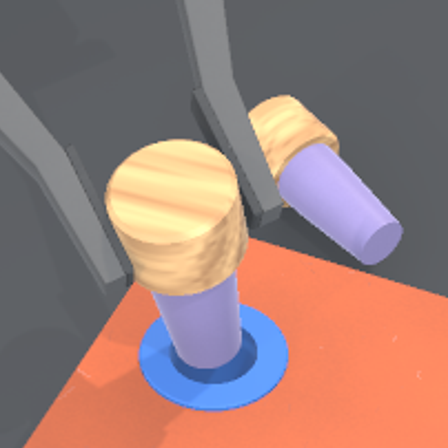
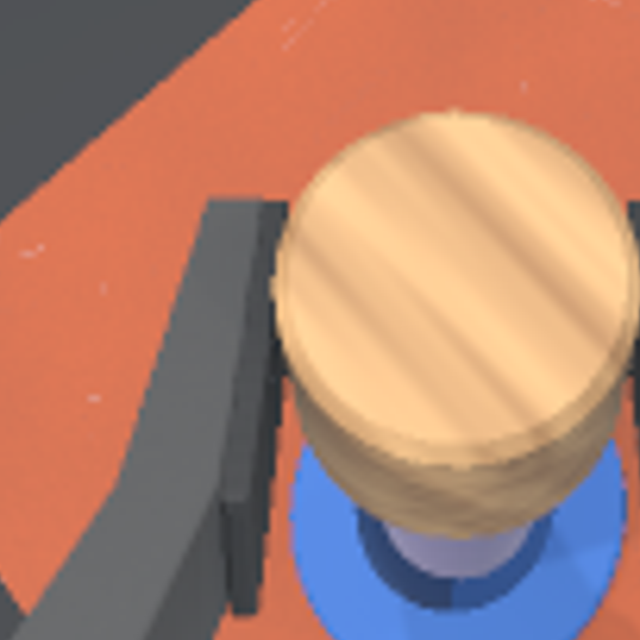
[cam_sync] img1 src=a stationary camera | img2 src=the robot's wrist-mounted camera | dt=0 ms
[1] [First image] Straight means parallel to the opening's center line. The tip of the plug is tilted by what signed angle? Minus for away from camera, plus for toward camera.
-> -8°

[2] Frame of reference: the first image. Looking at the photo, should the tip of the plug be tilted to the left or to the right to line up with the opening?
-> To the left.

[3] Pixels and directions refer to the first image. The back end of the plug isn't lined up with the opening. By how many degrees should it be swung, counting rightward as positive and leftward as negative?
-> +8°

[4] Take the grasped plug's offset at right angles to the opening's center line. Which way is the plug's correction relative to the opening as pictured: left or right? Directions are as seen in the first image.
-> Right

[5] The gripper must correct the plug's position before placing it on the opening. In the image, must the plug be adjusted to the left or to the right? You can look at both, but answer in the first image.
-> To the right
